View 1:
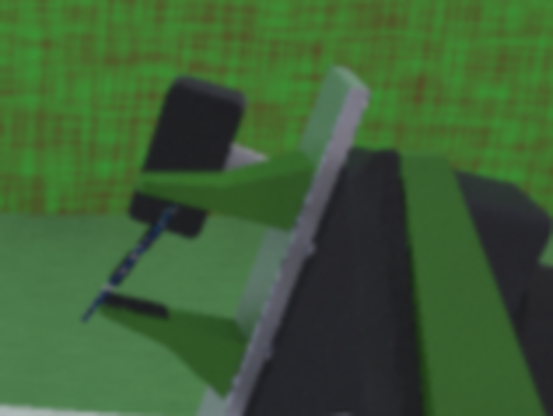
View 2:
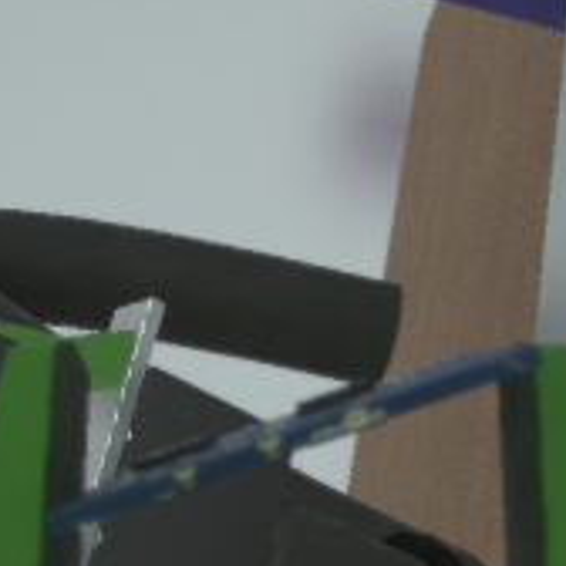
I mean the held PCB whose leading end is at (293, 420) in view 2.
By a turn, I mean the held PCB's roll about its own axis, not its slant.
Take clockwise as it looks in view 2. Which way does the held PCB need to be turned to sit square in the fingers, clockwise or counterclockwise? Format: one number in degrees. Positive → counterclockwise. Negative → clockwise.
-19

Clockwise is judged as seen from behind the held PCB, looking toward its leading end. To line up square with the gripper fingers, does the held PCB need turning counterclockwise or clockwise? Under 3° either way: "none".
Clockwise
